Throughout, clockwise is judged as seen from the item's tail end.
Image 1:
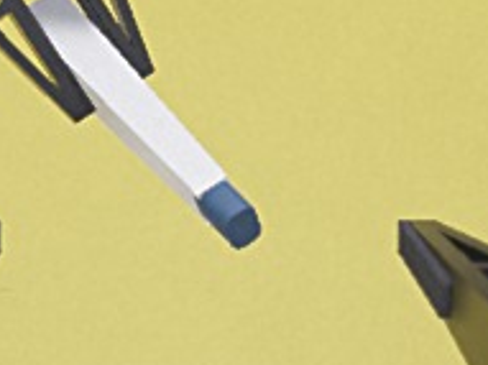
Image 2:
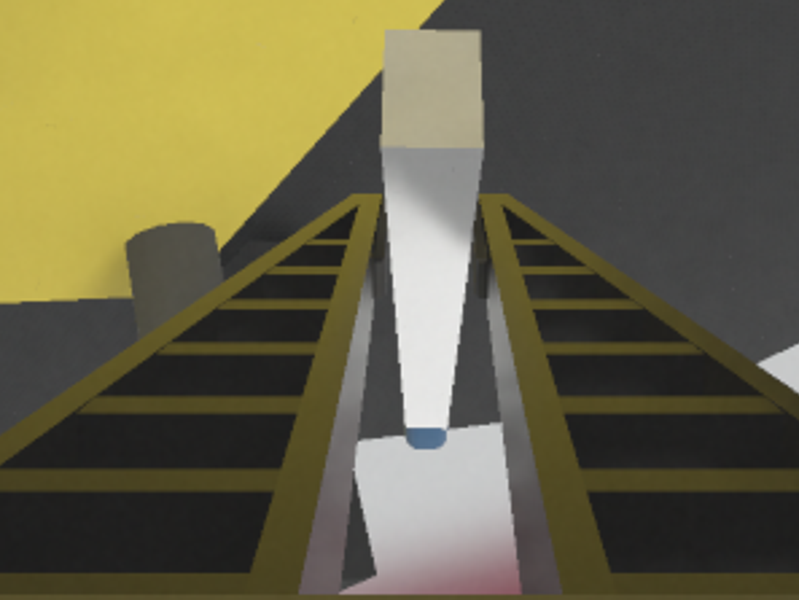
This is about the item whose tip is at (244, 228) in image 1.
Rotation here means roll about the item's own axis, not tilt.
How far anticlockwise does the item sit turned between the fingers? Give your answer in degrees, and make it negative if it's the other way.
0
